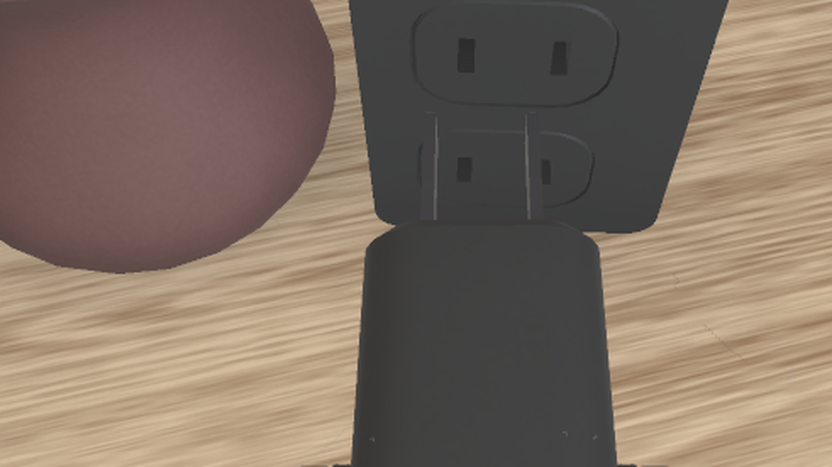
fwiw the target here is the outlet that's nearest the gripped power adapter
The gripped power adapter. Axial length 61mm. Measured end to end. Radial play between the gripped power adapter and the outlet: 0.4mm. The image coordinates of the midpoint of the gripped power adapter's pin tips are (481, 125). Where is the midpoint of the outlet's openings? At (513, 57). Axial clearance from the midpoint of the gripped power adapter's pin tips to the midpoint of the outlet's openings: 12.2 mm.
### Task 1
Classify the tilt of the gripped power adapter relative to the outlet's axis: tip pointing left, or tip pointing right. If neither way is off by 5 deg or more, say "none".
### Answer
none
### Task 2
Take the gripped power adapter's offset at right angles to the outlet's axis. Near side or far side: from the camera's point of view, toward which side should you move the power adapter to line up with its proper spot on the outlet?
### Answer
Far side
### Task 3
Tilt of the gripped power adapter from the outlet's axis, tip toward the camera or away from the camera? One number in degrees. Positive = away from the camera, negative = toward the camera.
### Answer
1
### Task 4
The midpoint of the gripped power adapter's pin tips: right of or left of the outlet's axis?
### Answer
left
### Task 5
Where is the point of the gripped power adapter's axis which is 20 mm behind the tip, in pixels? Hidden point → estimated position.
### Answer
(482, 264)
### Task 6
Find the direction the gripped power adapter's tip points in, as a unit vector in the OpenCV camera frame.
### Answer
[-0.01, -0.82, 0.57]
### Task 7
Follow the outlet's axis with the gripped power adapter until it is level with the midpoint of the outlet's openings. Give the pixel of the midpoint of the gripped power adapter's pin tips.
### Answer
(483, 51)
